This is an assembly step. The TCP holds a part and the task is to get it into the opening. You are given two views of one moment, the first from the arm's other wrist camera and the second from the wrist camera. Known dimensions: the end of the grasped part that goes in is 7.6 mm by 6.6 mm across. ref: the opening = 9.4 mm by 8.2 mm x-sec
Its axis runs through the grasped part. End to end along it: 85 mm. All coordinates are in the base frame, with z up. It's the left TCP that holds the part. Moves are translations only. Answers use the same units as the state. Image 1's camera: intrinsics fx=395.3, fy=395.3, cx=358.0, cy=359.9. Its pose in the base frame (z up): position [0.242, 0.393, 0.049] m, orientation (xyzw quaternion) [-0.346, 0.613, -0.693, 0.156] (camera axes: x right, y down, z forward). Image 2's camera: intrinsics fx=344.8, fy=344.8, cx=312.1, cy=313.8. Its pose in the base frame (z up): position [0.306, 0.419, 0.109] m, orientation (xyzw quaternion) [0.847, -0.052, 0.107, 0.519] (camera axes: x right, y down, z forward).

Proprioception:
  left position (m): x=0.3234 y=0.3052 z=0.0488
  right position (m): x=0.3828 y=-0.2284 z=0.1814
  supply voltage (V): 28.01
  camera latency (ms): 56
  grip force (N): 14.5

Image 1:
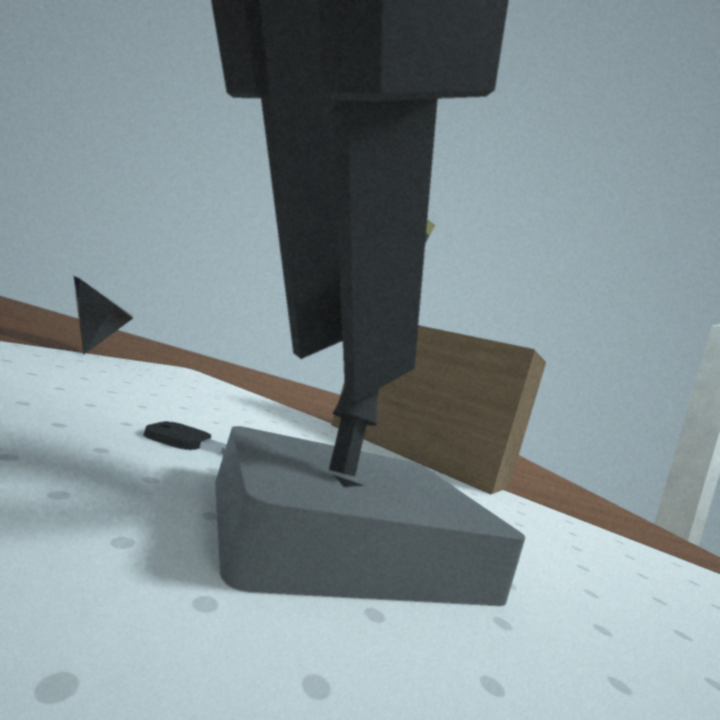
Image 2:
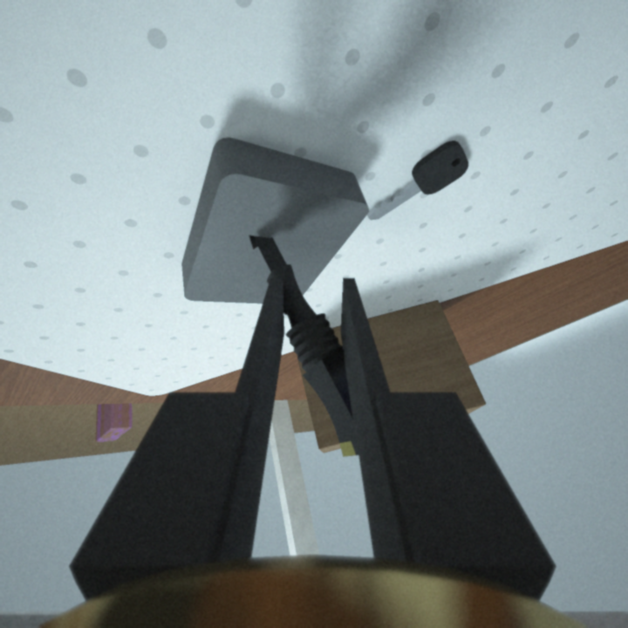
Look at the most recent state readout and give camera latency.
56 ms

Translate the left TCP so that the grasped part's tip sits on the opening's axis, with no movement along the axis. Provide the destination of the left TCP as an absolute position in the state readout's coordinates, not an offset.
x=0.3215 y=0.3044 z=0.0488
